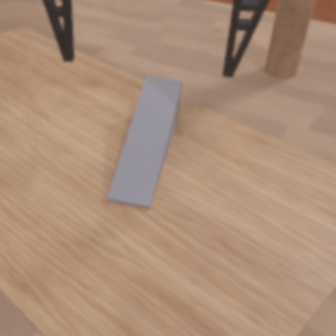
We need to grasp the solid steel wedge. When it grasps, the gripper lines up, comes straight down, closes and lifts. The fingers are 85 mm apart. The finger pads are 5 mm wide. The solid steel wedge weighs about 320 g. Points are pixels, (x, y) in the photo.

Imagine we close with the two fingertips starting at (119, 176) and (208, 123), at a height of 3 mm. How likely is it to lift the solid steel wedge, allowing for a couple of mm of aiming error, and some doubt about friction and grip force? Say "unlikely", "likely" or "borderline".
unlikely
